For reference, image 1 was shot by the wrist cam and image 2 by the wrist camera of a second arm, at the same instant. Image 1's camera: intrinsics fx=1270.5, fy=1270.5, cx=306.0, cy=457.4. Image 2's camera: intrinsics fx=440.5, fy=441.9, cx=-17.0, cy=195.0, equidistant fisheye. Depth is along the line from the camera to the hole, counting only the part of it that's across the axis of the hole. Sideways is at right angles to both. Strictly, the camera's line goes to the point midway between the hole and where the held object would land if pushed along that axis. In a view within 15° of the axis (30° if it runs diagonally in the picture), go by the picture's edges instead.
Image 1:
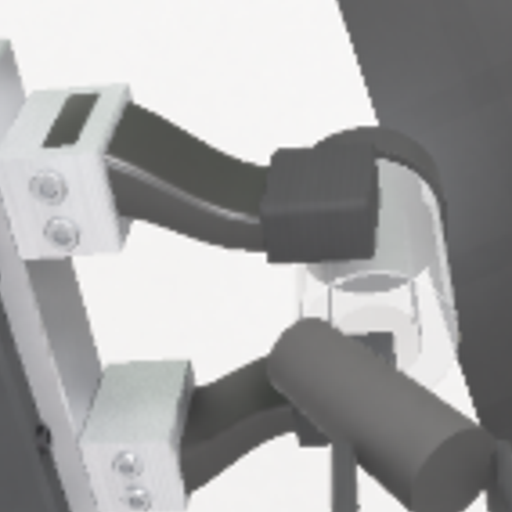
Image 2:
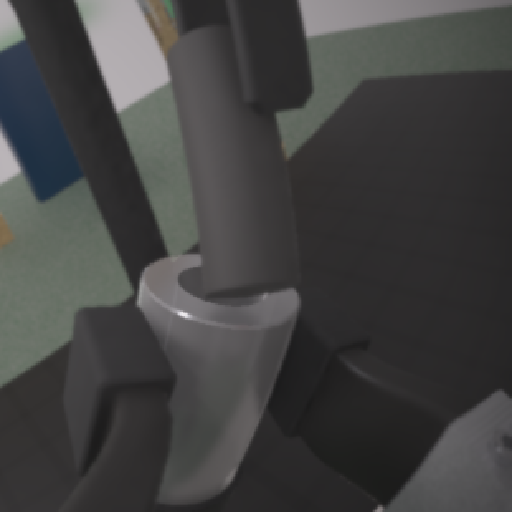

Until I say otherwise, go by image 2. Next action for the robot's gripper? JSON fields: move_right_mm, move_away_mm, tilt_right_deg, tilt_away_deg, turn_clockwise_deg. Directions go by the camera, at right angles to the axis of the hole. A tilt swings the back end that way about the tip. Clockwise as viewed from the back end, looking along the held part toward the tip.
{"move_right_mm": -4.7, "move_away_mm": 10.9, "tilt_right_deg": 17, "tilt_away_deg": -31, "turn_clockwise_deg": 0}
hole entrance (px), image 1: (375, 343)
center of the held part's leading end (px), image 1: (301, 354)
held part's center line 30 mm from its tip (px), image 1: (423, 451)
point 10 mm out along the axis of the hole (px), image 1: (378, 381)
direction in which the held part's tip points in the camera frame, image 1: [-0.57, -0.51, 0.64]
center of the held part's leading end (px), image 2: (252, 290)
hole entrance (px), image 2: (222, 284)
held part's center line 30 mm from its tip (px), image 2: (221, 92)
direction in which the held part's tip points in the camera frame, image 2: [-0.05, 0.94, -0.35]
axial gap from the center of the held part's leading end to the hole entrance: 4.5 mm
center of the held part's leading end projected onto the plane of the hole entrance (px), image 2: (245, 321)
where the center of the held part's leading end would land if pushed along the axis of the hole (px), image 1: (301, 338)
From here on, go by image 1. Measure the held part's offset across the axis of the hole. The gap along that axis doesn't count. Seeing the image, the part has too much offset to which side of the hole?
The left
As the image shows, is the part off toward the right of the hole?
No
